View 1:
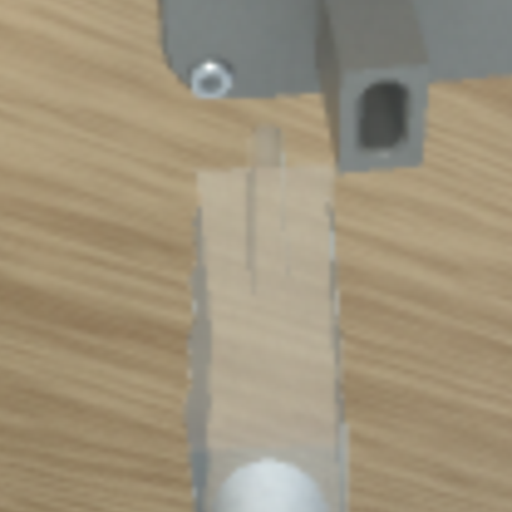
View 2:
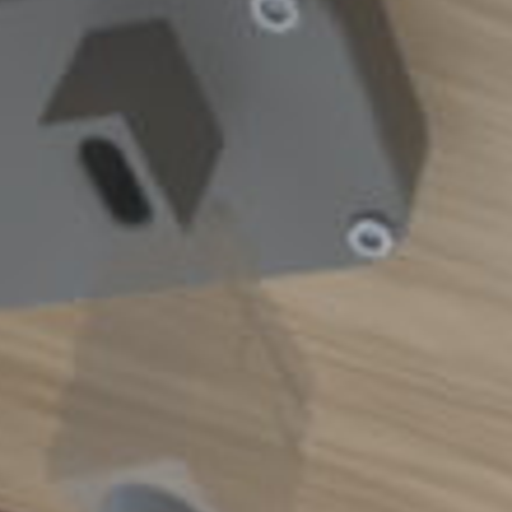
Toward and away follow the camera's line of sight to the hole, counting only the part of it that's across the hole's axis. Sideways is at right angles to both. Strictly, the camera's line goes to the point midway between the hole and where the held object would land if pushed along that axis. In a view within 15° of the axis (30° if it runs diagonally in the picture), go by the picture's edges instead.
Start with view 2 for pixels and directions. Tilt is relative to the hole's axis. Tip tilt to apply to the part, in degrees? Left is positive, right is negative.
-7°

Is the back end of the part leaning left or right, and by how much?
Right, 7°

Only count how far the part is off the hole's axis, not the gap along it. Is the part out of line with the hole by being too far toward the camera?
Yes

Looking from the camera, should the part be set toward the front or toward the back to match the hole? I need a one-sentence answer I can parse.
It should be set toward the back.

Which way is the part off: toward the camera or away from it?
Toward the camera, 7 mm.

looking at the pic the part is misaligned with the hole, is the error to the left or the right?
to the right
